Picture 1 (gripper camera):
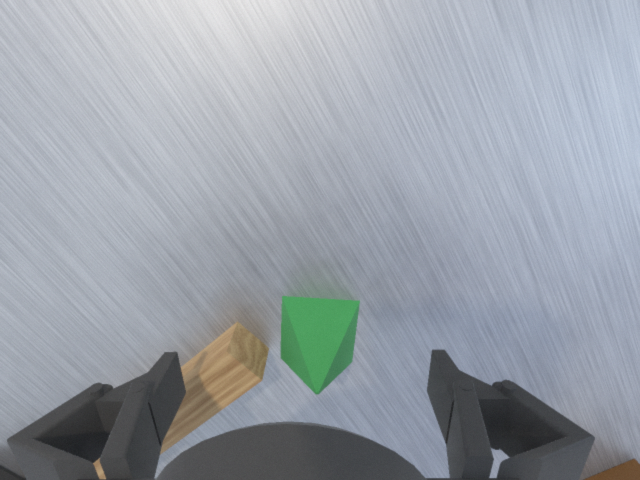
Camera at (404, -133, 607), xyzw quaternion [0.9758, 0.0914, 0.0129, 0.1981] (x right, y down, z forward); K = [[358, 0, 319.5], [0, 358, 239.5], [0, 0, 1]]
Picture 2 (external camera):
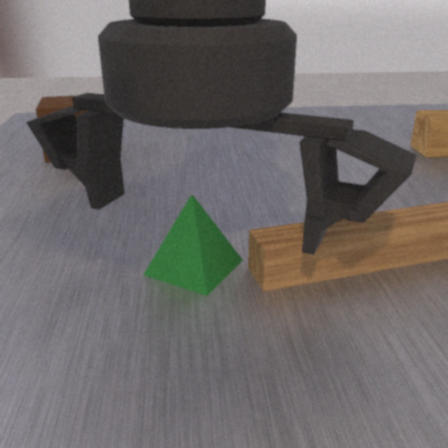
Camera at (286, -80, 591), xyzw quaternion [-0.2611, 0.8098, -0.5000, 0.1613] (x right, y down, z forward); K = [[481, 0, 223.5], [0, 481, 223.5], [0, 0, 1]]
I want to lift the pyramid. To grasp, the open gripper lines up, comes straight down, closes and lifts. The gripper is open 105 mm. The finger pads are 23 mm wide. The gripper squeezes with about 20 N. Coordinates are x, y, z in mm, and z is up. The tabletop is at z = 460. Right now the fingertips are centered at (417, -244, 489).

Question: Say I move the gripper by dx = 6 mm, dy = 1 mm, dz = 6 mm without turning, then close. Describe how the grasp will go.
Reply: It's held firmly, and lifts cleanly.

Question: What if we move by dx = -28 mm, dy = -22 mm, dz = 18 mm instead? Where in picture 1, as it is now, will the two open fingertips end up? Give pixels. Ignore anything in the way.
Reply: (93, 438) and (357, 437)

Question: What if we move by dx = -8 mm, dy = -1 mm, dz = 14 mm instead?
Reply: (149, 398) and (419, 397)

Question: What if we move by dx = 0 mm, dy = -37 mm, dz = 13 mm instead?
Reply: (168, 460) and (410, 459)

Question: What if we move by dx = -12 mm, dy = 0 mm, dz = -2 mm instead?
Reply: (155, 365) and (400, 363)
